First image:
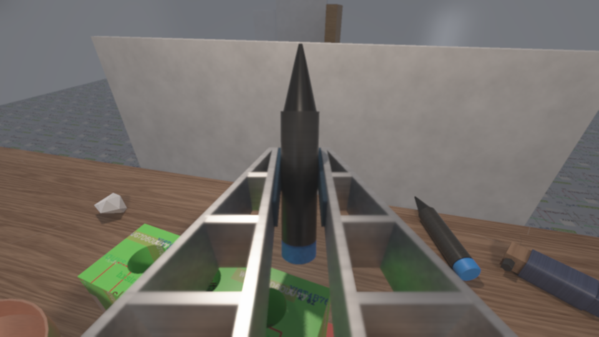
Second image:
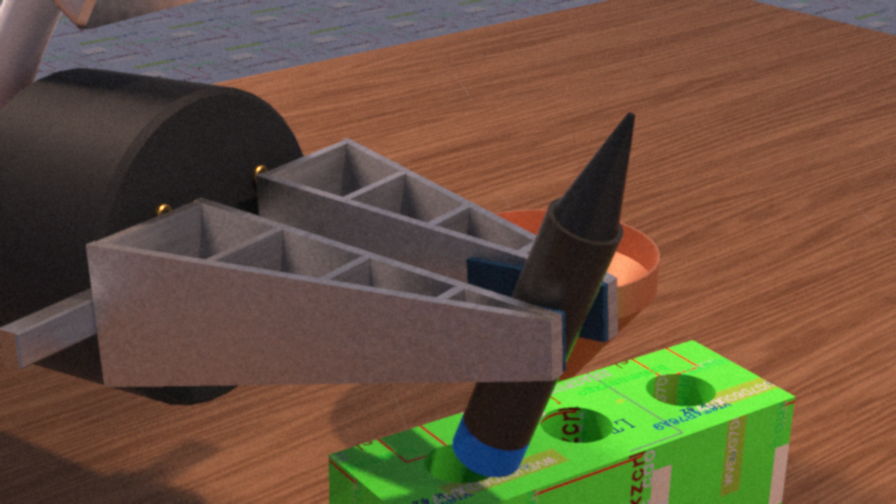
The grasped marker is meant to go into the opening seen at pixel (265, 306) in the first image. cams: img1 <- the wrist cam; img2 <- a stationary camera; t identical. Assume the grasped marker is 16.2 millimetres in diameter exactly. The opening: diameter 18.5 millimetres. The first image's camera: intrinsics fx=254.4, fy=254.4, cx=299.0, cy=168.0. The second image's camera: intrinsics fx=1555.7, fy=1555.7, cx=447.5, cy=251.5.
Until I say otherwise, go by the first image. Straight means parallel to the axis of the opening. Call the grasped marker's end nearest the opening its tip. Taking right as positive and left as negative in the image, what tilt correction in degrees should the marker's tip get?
2.2°
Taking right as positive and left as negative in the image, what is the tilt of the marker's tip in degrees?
-2.2°
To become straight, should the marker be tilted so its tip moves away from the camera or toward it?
It should be tilted so its tip moves away from the camera.
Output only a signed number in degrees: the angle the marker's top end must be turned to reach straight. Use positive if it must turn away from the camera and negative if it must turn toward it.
-19.4
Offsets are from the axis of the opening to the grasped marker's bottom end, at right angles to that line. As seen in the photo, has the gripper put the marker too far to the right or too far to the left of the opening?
It has put it too far to the right.
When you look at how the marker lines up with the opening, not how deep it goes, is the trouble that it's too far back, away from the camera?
Yes
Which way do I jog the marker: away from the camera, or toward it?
toward
